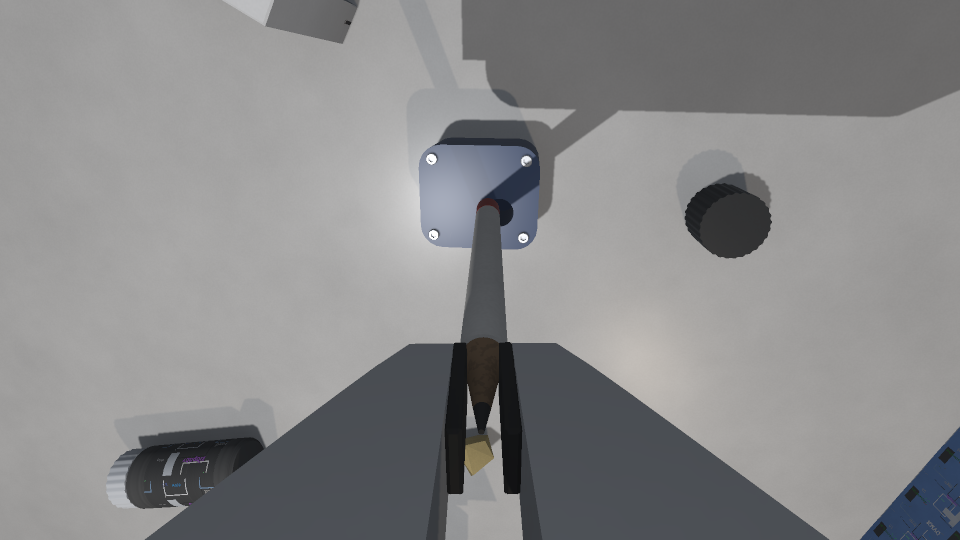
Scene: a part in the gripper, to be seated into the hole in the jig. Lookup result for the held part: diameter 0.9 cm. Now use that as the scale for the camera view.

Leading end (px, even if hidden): (487, 208)
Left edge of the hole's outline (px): (485, 212)
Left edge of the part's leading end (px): (479, 208)
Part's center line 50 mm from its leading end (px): (486, 248)
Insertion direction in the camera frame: [0.10, -0.35, 0.93]
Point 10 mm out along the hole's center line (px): (497, 219)
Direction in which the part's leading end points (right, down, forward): [0.02, -0.36, 0.93]
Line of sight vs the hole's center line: 14 deg
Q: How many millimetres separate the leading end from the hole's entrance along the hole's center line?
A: Unclear when looking along the axis: probably 0 to 7 mm. A look from the side would help.
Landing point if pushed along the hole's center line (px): (488, 207)
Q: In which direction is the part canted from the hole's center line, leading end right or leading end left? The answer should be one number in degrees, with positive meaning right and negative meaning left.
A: -4
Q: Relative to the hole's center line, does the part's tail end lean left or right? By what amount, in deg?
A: Right, 4 deg
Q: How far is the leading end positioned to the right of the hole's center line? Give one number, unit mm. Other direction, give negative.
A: -4.5
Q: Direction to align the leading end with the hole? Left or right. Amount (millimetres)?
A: Right, 4.5 mm
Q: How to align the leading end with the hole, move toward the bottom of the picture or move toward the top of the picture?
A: Down
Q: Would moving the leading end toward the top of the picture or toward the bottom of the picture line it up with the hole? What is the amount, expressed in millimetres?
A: Down, 1.9 mm
